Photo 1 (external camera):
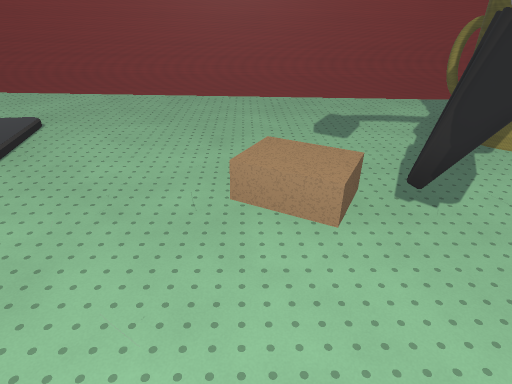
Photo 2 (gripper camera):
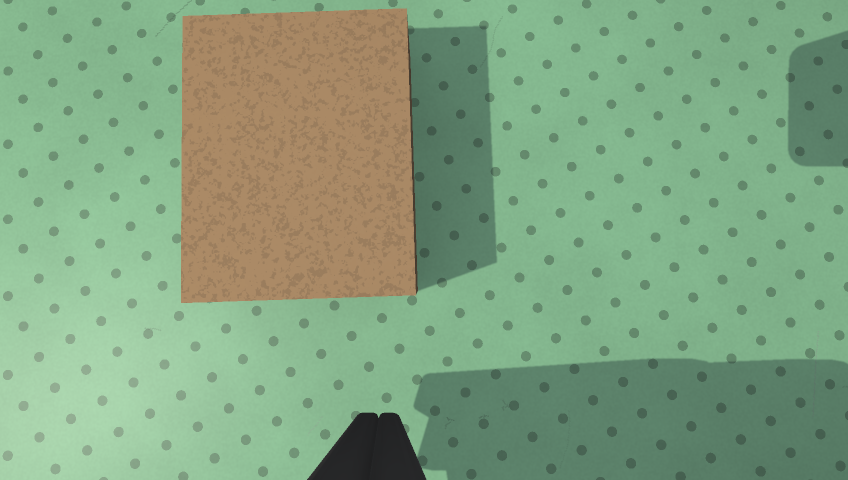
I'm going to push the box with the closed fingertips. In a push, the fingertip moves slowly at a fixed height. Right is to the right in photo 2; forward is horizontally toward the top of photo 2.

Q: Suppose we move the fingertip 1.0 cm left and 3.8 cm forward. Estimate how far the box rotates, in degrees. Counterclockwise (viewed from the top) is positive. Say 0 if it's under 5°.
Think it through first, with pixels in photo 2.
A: The push goes from (379, 425) to (334, 251).
In photo 2, it goes mostly up.
The center of mass is at (310, 165). Projected to the push's height, it's at (307, 162).
The push's line passes through the center of mass.
Pushing up, through the center of mass, slides it with almost no turn.
Answer: 0
